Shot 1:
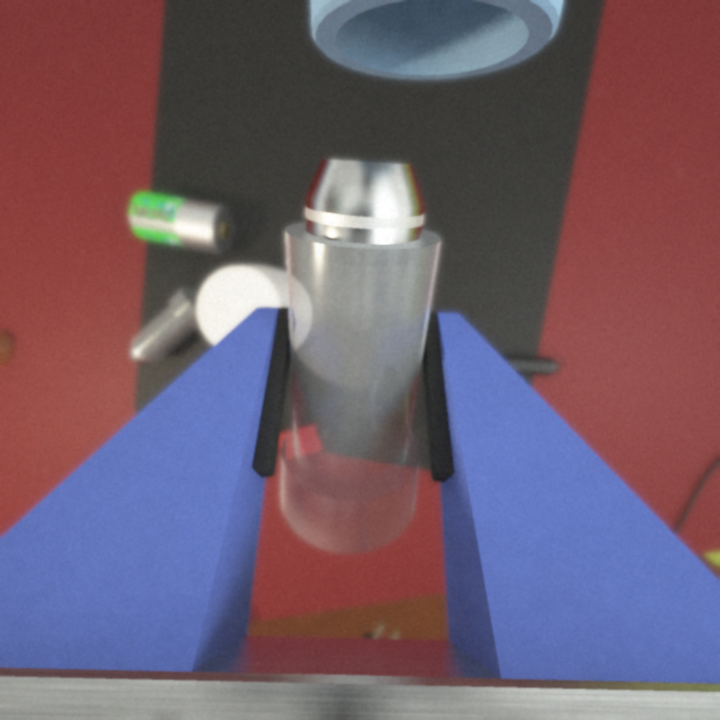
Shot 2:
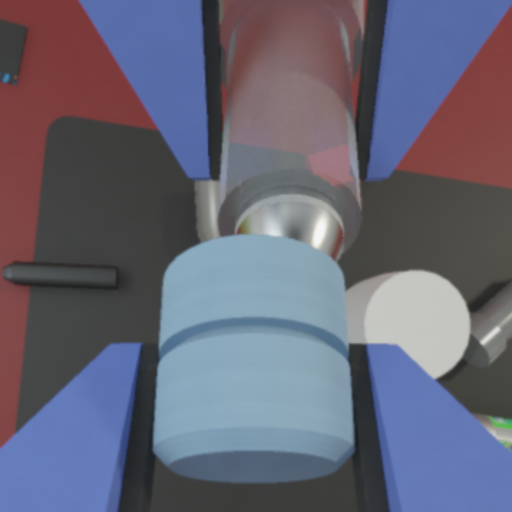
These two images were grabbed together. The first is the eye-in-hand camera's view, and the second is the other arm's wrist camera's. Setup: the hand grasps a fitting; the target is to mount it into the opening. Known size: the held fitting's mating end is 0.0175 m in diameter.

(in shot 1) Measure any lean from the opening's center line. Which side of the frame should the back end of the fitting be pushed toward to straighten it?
Right
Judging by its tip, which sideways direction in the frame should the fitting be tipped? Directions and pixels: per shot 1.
Left
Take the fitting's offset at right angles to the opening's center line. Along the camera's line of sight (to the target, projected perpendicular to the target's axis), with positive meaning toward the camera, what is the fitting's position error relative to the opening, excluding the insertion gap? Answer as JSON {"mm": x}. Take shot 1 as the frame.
{"mm": -11}
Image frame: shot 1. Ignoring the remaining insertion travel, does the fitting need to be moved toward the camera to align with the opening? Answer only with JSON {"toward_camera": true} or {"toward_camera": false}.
{"toward_camera": true}
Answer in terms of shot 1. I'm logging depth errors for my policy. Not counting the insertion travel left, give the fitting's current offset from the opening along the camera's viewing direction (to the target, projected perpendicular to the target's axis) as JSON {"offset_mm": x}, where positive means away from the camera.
{"offset_mm": 11}
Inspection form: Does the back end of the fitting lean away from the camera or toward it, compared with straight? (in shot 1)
The back end leans 5° away from the camera.
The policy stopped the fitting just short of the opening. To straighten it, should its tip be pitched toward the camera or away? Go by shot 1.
Its tip should be pitched away from the camera.
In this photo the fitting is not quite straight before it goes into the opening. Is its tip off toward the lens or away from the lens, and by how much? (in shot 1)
Toward the lens, 5°
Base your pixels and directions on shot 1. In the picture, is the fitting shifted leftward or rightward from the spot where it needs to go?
It's shifted leftward.
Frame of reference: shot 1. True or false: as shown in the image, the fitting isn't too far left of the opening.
False
